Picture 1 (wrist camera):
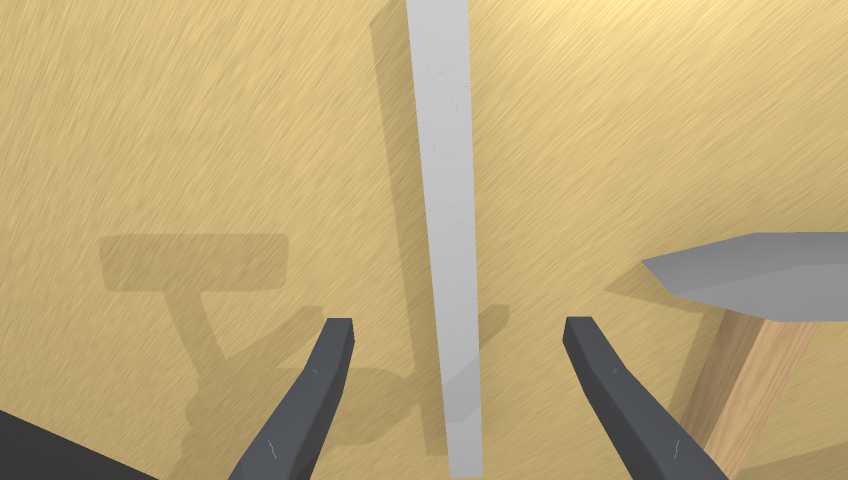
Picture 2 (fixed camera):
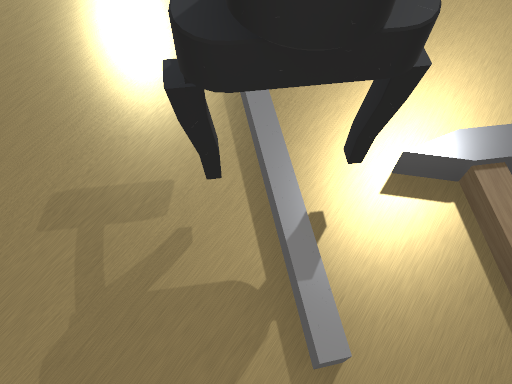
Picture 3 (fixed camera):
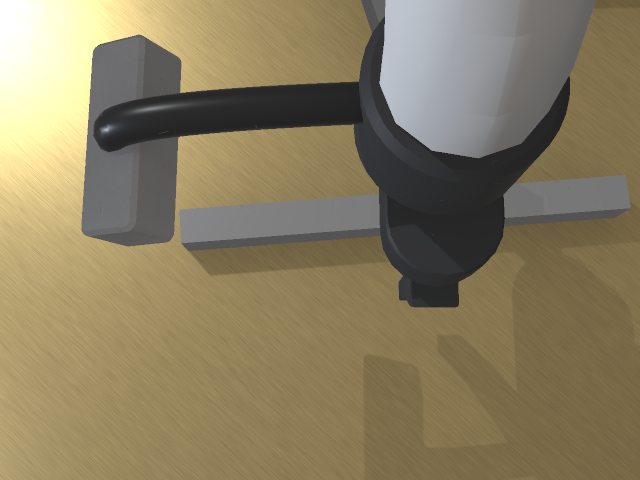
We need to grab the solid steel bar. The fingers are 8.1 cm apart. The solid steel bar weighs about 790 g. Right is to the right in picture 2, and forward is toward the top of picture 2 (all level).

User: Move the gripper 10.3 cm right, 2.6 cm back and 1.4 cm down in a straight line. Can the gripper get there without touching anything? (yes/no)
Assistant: yes
